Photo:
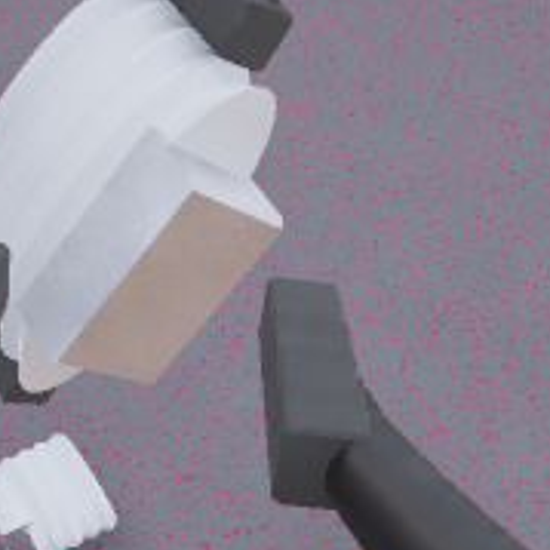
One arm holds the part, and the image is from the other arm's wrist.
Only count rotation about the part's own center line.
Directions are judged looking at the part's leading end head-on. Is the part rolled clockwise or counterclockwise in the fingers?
clockwise

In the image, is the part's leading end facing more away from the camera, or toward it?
toward

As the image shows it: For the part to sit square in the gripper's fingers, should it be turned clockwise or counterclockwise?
counterclockwise
